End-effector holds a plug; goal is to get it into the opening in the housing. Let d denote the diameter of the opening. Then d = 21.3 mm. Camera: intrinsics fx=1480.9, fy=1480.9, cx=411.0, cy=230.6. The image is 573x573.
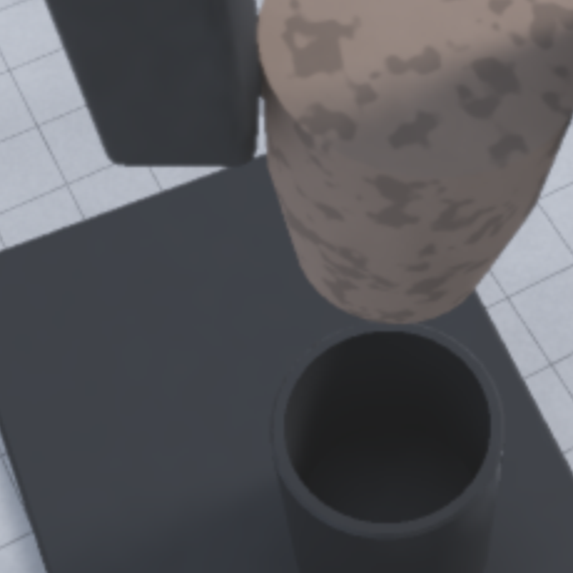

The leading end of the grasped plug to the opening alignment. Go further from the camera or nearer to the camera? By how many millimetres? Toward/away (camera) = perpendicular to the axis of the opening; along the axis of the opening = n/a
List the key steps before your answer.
Bottom at [393, 234], opening at [387, 423]
Gap along the axis ≈ 37.1 mm
Pushed straight in, it lands at [397, 416]
Its miss has a component of 7.2 px further from the camera
Scale that way ≈ 9.04 px/mm
Offset = 7.2 / 9.04 = 0.8 mm
Answer: 0.8 mm nearer

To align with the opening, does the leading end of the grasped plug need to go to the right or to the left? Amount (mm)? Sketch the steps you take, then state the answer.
Bottom at [393, 234], opening at [387, 423]
Gap along the axis ≈ 37.1 mm
Pushed straight in, it lands at [397, 416]
Its miss has a component of 10.3 px to the right
Scale that way ≈ 9.75 px/mm
Offset = 10.3 / 9.75 = 1.1 mm
Answer: 1.1 mm left

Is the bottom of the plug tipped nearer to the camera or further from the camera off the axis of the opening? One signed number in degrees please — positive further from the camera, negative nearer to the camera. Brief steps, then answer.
Bottom at [393, 234]
20 mm back along its center line: [416, 91]
If it were straight, that would be at [390, 89]
The difference has a component of 1.8 px nearer to the camera
At about 11.74 px/mm, that's 1.8 / 11.74 = 0.2 mm
Its back end leans asin(0.2 / 20) = 1° that way, so its bottom points further from the camera
Answer: 1

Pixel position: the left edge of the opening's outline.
[283, 427]

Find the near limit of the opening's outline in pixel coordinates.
[390, 523]

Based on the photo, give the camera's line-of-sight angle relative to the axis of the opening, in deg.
23
